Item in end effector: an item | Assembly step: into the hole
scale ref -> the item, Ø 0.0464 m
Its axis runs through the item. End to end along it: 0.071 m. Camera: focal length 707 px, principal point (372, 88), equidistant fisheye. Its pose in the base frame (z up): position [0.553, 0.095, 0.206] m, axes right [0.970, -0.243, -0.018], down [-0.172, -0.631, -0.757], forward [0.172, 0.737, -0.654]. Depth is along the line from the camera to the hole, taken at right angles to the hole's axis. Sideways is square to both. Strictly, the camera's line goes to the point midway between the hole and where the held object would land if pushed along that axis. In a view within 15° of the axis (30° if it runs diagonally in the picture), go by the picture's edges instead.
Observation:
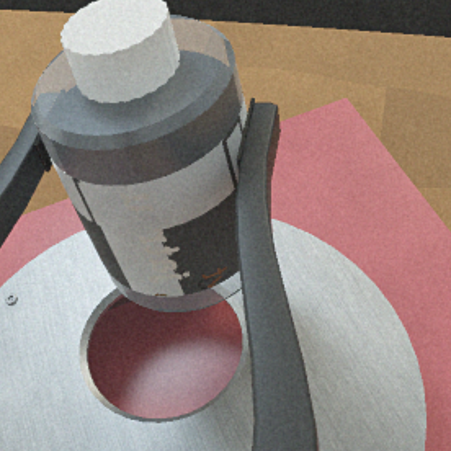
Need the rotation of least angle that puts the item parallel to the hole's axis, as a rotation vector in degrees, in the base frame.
[3, 2, 0]
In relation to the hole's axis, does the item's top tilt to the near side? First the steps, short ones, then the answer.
If it were straight, the item would be seen about 39° from end-on
It's seen about 42° from end-on
Its top leans 42 - 39 = 3° to the far side, so its lower end points to the near side
=> no
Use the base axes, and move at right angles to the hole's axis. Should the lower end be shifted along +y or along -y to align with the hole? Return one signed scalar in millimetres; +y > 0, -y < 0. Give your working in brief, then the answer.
Move right ≈ -18.3 mm, along [0.96, 0.27, 0.00]
Move to the far side ≈ -5.4 mm, along [-0.27, 0.96, 0.00]
y: -18.3 × 0.27 + -5.4 × 0.96 = -10.1 mm
=> -10.1
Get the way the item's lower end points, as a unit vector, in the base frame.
[0.03, -0.05, -1.00]
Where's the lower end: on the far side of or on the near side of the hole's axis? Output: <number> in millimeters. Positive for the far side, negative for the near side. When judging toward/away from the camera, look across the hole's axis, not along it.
5.4
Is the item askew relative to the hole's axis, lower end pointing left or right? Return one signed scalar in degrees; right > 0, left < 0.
1
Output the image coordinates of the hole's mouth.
(161, 342)
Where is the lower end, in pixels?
(189, 244)
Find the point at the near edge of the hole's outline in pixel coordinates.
(190, 409)
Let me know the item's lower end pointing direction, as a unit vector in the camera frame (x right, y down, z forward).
[0.06, 0.78, 0.62]
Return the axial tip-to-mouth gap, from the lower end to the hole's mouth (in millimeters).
30.7 mm
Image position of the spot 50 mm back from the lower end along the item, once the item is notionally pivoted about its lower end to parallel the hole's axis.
(144, 106)
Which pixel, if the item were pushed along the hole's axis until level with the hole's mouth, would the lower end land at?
(211, 305)
